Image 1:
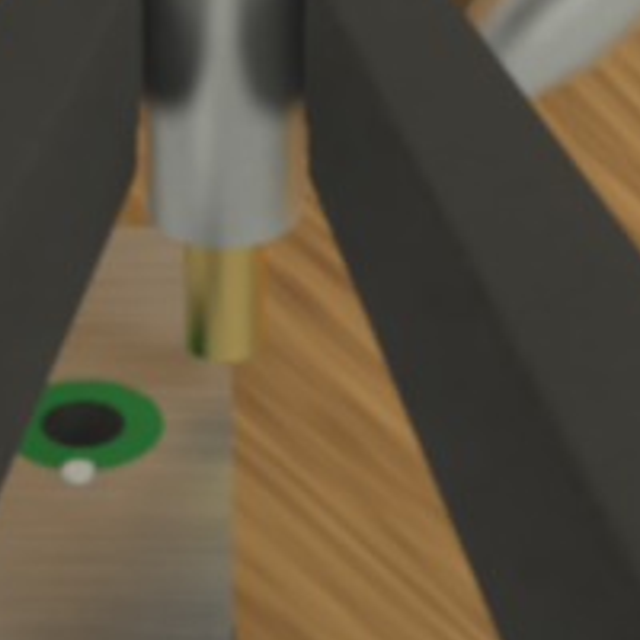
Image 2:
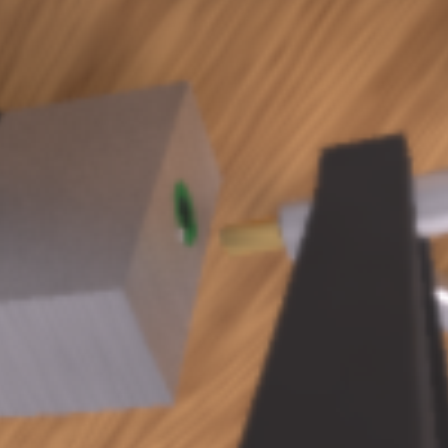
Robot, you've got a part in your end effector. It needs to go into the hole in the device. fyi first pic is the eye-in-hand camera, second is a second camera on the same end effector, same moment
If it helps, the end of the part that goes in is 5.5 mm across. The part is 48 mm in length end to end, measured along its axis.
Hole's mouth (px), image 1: (82, 424)
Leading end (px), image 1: (223, 351)
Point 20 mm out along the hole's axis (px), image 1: (78, 160)
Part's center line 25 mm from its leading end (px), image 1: (223, 15)
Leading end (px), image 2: (223, 242)
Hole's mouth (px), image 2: (185, 213)
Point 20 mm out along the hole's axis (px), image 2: (308, 193)
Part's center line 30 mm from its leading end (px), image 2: (402, 209)
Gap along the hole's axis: 3.1 mm
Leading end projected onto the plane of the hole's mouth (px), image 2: (205, 244)
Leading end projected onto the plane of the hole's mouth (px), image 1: (223, 390)

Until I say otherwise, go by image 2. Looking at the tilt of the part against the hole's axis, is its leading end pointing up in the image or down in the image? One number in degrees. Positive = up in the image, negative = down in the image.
-1

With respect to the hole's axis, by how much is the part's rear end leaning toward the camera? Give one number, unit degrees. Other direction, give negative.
0

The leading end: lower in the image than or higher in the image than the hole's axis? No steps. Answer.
Lower

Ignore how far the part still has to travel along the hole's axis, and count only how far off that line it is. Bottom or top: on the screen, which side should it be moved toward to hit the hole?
top

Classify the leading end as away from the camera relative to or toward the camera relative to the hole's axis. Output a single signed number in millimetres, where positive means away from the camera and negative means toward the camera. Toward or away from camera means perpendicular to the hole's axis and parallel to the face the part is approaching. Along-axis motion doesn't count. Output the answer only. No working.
+8.7

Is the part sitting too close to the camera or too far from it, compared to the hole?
Too far

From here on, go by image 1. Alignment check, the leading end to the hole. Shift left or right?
Left

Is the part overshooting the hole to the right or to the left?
right
